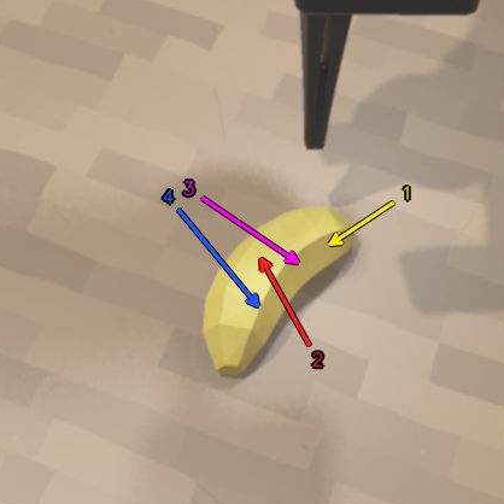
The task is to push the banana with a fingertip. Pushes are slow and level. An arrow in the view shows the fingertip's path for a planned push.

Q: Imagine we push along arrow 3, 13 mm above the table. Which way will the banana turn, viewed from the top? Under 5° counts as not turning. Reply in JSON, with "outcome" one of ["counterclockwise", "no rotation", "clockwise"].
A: {"outcome": "clockwise"}
